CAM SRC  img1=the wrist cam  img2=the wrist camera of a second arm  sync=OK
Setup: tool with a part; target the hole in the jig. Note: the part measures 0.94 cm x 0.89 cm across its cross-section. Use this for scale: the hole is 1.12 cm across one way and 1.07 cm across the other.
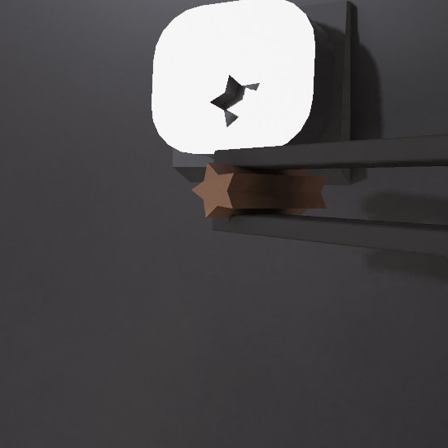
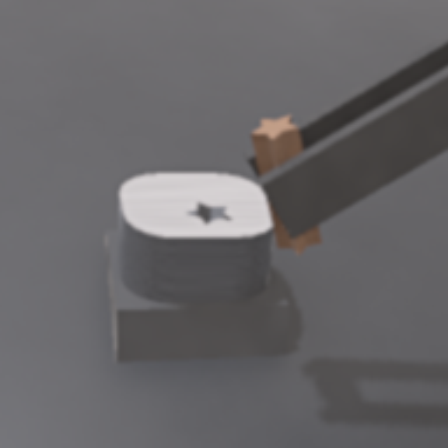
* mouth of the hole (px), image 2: [209, 213]
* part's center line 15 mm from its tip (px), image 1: [259, 191]
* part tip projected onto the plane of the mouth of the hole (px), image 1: [311, 192]
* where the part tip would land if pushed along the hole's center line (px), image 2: [298, 253]
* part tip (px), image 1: [307, 192]
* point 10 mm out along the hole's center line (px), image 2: [213, 172]
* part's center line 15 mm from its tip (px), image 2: [286, 180]
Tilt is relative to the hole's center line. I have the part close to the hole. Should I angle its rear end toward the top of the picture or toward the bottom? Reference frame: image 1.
Top
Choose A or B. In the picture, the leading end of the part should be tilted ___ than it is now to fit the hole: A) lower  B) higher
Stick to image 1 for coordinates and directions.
A
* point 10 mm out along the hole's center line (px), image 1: [218, 93]
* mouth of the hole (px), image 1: [236, 100]
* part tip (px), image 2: [300, 241]
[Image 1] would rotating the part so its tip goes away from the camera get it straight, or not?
yes
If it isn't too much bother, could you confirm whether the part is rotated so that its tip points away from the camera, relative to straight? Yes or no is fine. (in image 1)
No
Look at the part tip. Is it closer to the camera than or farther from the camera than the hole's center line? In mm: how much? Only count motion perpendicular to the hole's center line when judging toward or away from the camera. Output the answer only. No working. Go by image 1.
20.4 mm closer
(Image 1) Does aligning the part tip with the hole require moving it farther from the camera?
yes
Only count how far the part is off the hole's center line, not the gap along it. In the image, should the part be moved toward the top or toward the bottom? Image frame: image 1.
Top
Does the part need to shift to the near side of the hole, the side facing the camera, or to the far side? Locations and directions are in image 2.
far
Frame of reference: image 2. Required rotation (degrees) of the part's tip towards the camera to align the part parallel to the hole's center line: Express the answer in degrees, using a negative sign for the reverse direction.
+6
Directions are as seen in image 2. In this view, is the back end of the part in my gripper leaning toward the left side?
Yes
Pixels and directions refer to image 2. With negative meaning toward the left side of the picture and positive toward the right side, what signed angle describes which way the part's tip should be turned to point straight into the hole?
-17°
